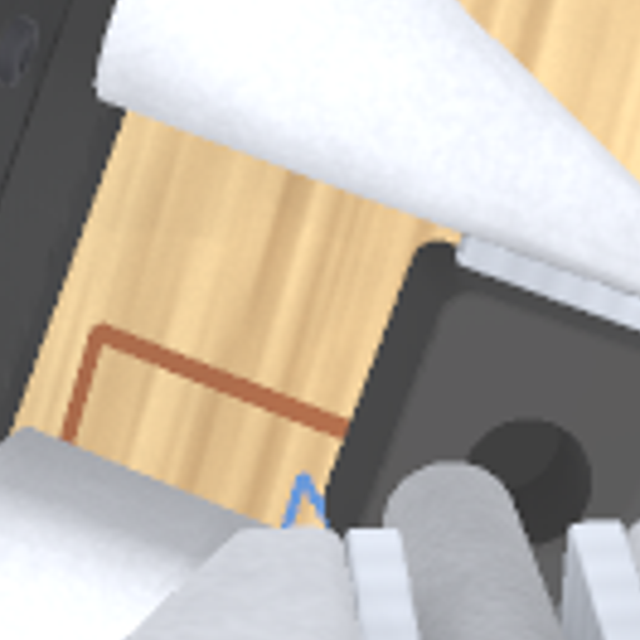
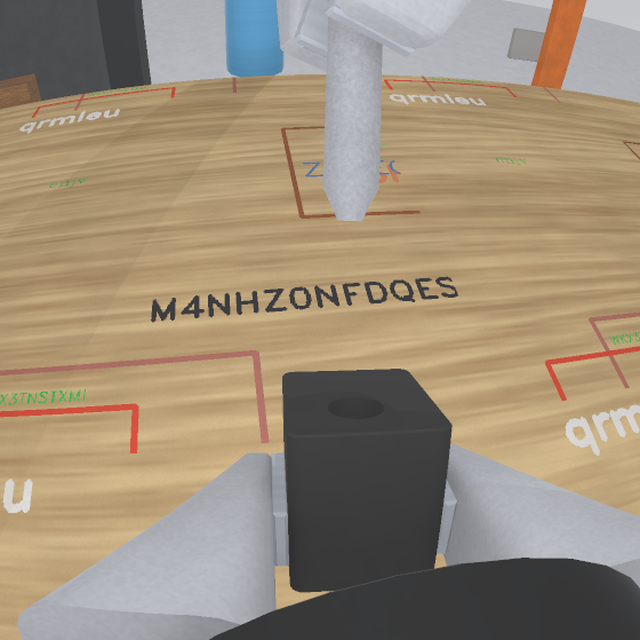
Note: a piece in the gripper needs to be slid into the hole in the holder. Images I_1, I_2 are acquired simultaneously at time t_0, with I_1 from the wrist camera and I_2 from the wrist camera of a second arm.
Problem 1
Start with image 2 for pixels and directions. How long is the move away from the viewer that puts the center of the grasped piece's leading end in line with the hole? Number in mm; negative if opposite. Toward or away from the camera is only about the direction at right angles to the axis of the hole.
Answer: 10.2
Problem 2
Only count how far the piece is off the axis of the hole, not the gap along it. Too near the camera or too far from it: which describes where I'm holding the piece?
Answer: Too near the camera.
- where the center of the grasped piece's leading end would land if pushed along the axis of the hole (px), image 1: (409, 400)
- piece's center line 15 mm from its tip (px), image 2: (353, 108)
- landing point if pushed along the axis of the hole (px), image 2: (346, 433)
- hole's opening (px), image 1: (526, 483)
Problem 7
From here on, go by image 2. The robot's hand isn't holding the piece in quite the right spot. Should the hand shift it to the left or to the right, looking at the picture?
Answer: It should shift it to the right.
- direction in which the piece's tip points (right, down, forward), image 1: [-0.02, -0.06, 1.00]
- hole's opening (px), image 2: (355, 407)
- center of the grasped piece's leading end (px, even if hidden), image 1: (443, 503)
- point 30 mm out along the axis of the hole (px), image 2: (358, 219)
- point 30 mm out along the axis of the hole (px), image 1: (587, 604)
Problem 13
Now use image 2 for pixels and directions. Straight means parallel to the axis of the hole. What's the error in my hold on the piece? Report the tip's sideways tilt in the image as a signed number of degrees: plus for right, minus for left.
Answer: -2°
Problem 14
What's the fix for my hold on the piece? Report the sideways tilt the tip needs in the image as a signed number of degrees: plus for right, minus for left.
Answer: 2°
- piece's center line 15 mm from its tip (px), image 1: (466, 587)
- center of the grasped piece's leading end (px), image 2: (349, 220)
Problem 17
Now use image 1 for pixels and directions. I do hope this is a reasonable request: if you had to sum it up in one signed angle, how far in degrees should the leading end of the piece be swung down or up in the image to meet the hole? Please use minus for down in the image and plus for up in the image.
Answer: -2°
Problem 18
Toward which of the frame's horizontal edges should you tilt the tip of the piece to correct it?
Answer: Toward the bottom edge
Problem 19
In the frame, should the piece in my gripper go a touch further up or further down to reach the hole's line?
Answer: down
